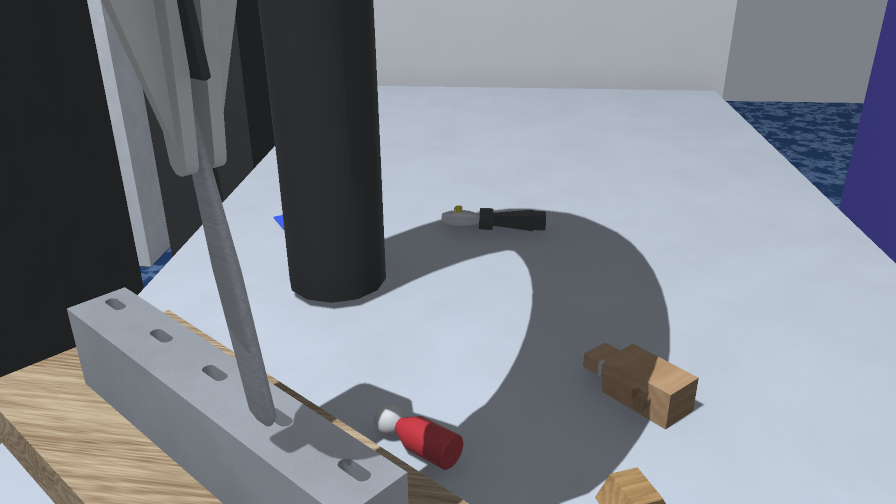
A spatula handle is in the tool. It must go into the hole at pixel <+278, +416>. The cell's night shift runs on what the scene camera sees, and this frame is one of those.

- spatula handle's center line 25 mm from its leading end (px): (249, 361)
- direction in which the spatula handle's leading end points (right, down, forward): [0.09, 0.89, 0.46]
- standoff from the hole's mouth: 13 mm
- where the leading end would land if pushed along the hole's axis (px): (268, 450)
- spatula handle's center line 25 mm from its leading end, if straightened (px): (256, 359)
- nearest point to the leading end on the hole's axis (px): (274, 388)
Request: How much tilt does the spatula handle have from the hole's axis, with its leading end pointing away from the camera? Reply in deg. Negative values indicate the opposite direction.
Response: 0.5
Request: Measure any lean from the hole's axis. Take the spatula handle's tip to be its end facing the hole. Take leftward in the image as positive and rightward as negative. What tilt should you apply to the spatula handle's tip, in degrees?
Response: 5.2°
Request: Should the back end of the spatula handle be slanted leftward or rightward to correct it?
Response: It should be slanted rightward.
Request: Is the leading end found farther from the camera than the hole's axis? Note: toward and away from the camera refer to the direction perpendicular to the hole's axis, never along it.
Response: no
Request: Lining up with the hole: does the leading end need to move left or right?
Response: right
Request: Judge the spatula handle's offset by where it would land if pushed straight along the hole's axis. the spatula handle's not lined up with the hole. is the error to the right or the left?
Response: to the left
